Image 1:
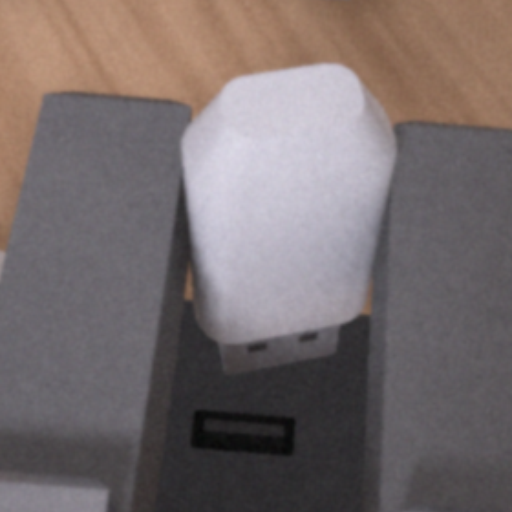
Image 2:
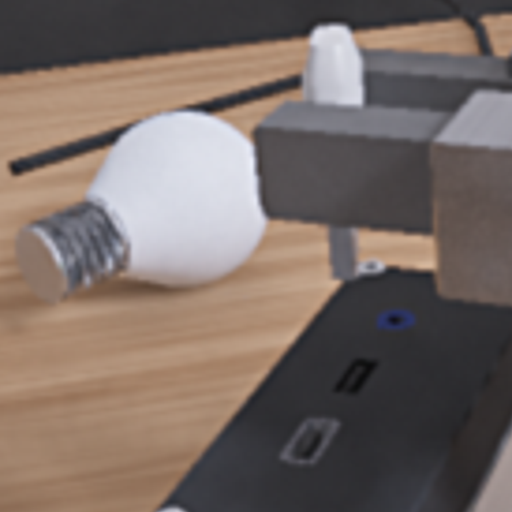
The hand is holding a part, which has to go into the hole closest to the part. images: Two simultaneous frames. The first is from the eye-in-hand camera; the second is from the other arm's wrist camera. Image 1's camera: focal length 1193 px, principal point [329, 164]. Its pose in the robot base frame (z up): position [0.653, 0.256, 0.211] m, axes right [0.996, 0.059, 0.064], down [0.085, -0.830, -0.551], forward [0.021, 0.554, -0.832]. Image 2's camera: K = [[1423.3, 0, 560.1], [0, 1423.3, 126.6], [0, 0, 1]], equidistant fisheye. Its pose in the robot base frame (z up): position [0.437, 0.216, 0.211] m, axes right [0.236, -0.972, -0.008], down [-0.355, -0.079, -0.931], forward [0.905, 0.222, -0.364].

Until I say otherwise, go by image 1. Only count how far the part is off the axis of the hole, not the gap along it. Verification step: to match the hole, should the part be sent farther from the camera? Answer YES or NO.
NO
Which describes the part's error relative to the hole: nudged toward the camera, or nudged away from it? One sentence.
It's nudged away from the camera.
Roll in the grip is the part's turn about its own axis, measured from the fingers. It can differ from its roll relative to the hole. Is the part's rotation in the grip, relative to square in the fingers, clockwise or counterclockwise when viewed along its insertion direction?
Counterclockwise
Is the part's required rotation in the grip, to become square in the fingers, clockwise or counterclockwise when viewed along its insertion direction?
Clockwise
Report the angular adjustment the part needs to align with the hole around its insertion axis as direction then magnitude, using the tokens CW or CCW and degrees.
CW 17.2
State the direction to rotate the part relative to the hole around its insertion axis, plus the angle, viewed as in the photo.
clockwise, 17.2°
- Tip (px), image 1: [276, 346]
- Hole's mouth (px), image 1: [243, 432]
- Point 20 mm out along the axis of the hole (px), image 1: [244, 364]
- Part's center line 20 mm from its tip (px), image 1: [282, 254]
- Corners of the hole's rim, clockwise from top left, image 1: [194, 409], [296, 417], [293, 456], [189, 448]
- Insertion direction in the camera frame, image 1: [-0.06, 0.55, 0.83]
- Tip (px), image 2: [345, 265]
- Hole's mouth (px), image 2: [356, 376]
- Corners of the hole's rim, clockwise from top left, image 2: [355, 358], [379, 361], [356, 394], [331, 391]
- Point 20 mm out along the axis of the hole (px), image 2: [348, 282]
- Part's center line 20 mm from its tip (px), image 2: [338, 164]
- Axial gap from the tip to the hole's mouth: 21.6 mm
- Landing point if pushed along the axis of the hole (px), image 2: [354, 366]
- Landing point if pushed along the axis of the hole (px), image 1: [271, 421]
